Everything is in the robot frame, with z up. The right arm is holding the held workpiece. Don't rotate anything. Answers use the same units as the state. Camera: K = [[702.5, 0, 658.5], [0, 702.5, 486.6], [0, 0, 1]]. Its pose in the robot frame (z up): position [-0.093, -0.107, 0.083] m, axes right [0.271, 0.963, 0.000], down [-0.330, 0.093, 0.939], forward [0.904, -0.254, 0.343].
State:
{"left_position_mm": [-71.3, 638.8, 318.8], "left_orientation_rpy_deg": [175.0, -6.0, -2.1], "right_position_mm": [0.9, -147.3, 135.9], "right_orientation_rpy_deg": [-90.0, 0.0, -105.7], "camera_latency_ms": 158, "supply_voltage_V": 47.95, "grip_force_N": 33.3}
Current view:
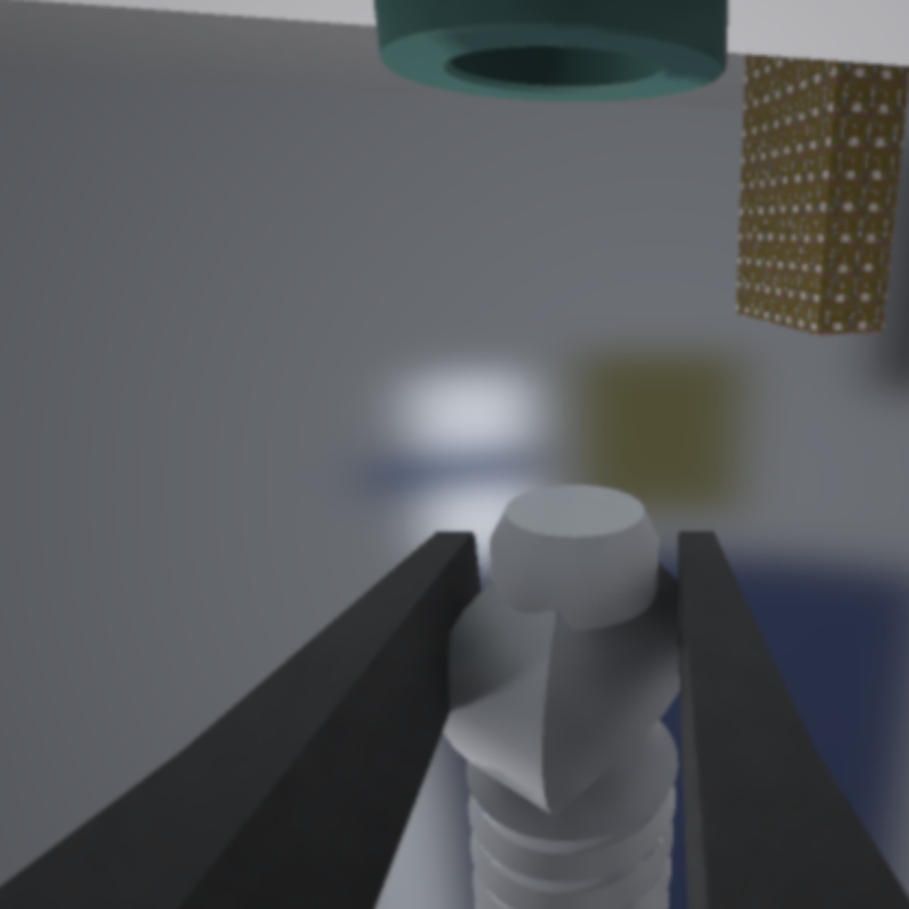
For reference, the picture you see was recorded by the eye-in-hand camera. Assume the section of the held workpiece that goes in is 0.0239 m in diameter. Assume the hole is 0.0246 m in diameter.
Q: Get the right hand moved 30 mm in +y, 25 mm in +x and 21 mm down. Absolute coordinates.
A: [25.9, -117.3, 114.9]
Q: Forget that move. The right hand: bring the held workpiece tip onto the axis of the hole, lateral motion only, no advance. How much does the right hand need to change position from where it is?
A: [2.3, -0.7, 0.0]
